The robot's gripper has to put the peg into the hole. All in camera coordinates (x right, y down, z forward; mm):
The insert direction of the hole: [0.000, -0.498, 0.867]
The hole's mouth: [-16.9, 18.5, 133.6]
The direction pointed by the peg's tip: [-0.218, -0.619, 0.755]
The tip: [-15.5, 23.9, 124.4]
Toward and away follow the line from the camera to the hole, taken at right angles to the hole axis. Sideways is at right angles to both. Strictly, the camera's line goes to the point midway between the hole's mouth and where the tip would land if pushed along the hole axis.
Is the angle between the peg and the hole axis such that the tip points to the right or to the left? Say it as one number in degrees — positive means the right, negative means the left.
-14

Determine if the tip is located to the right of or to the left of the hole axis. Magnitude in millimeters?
1.4 mm right

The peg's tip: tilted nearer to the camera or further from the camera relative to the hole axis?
nearer
